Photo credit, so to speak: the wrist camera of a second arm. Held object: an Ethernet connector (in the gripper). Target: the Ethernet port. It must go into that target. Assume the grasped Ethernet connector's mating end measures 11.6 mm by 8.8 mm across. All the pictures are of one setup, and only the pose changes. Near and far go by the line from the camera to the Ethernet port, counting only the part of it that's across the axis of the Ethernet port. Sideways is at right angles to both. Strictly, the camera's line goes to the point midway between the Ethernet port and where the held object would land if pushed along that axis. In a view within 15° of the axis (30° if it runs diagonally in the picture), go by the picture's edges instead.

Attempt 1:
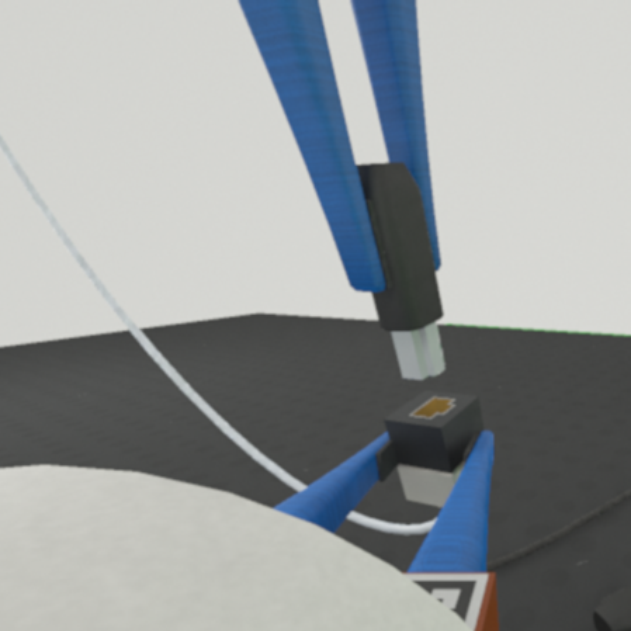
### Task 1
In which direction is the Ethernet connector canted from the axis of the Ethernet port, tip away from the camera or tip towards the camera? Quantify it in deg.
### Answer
0°
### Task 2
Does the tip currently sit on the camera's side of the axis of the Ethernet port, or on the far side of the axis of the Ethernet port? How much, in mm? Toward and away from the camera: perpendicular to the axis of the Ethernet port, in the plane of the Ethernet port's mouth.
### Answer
0.0 mm
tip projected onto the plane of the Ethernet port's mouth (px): x=432, y=407

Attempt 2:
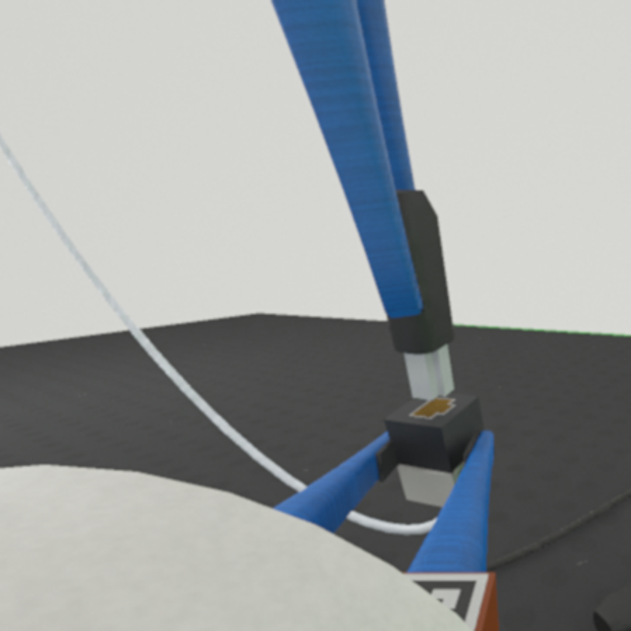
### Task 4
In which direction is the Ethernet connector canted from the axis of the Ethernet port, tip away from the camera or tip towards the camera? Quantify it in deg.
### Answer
away, 2°
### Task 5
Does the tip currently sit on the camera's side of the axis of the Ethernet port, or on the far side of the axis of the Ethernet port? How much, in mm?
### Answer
camera's side, 1.1 mm
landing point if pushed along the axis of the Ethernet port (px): x=437, y=407

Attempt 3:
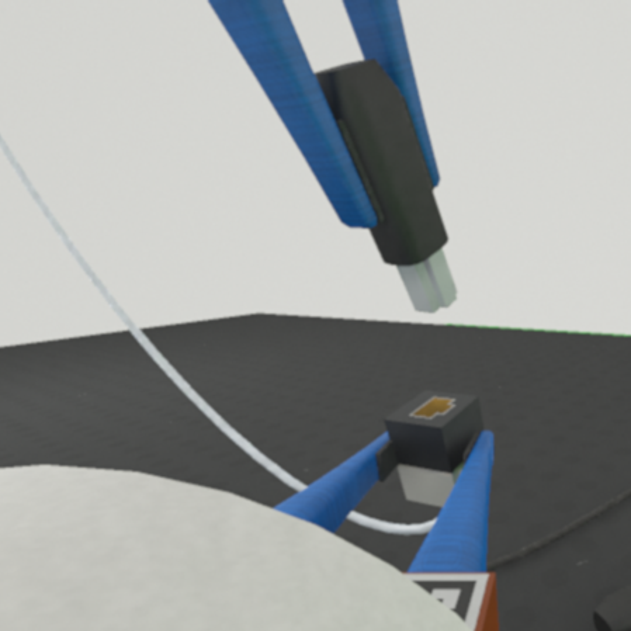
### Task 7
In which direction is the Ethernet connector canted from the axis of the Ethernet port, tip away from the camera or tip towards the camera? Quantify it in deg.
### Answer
away, 13°
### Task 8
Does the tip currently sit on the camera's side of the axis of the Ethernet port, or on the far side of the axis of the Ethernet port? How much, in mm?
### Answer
far side, 1.7 mm
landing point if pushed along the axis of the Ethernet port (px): x=456, y=400

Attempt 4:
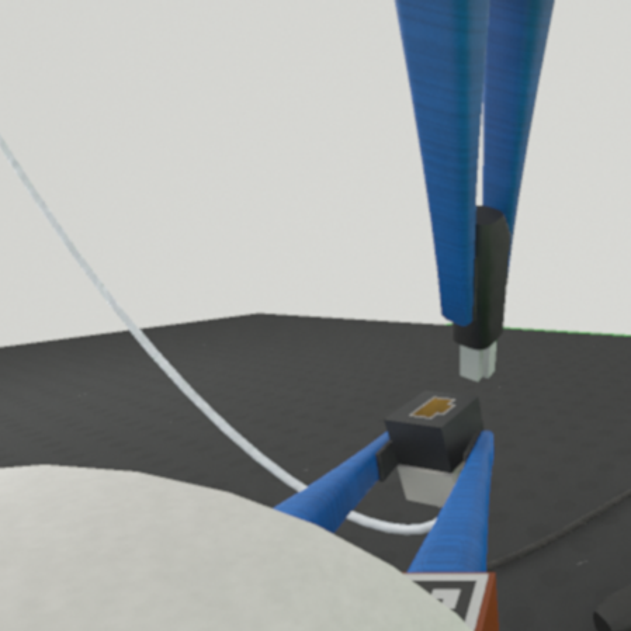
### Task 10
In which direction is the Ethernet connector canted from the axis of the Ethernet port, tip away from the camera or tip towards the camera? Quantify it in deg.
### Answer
away, 20°
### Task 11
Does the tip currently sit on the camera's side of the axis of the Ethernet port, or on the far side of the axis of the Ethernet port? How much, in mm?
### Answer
far side, 19.9 mm
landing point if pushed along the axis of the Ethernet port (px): x=477, y=375

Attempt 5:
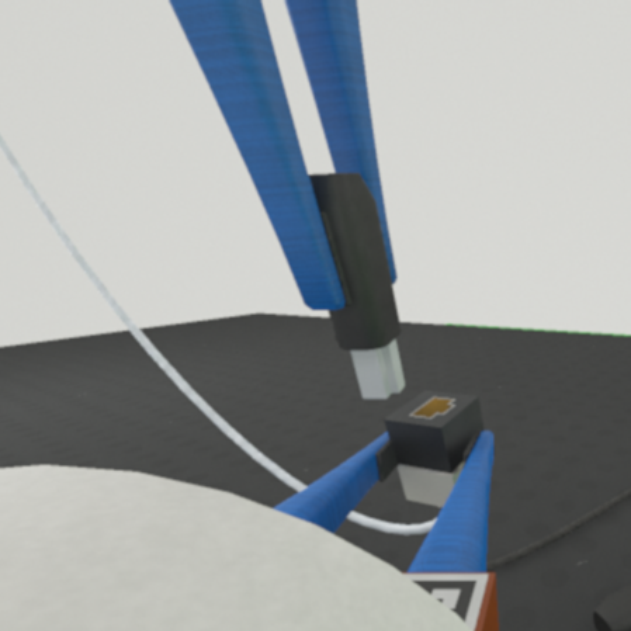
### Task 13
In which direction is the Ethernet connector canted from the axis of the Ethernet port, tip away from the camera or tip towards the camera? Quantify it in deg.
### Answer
away, 2°
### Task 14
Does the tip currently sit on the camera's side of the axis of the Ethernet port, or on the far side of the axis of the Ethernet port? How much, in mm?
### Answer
camera's side, 3.6 mm
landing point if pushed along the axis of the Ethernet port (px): x=392, y=421

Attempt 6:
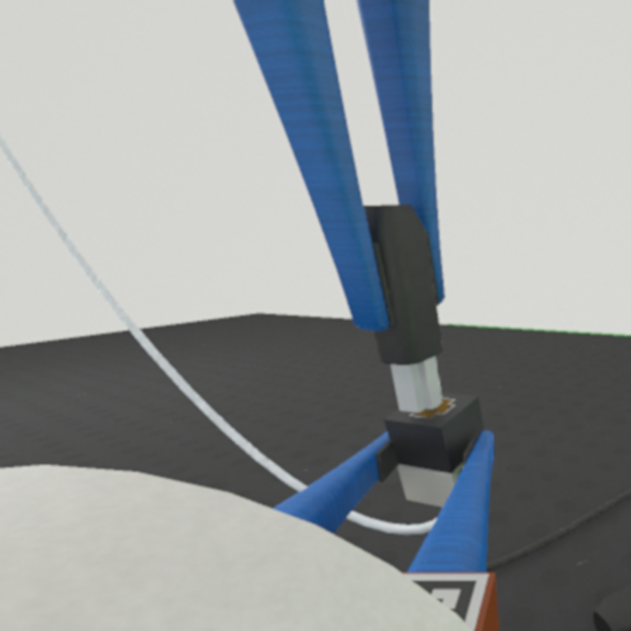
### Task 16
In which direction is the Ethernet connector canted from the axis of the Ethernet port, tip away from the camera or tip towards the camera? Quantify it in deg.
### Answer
towards, 3°
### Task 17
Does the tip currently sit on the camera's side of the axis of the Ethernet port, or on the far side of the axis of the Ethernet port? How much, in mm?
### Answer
camera's side, 3.0 mm
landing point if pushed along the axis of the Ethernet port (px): x=423, y=413

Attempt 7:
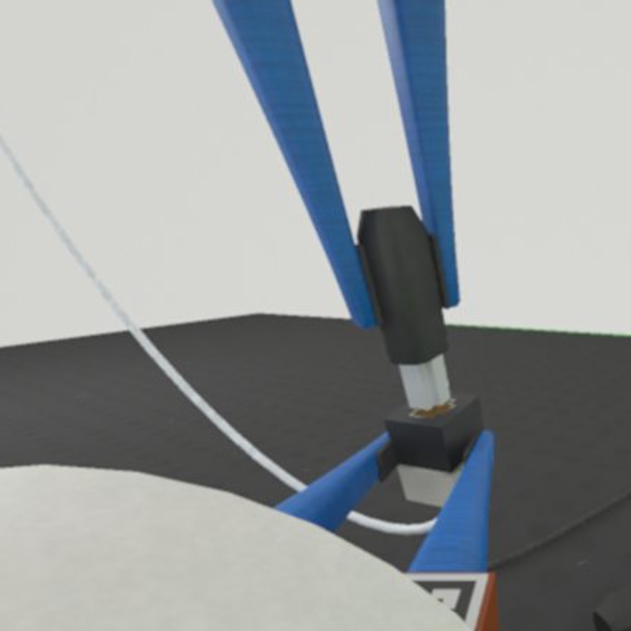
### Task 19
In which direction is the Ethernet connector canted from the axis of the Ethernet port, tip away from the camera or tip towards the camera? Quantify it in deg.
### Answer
0°
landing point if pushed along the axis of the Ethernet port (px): x=432, y=407

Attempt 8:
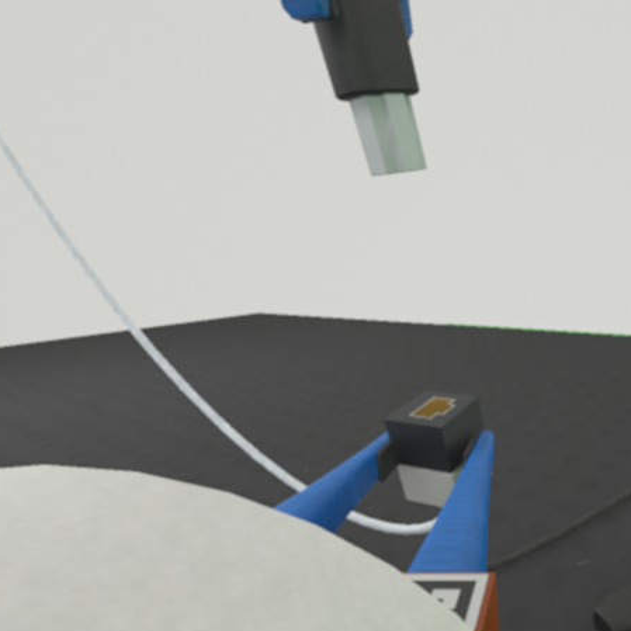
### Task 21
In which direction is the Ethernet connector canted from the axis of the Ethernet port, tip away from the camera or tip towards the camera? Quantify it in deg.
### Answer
away, 1°
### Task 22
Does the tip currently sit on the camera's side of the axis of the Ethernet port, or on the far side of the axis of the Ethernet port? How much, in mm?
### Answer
camera's side, 2.5 mm
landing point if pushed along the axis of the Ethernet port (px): x=448, y=407
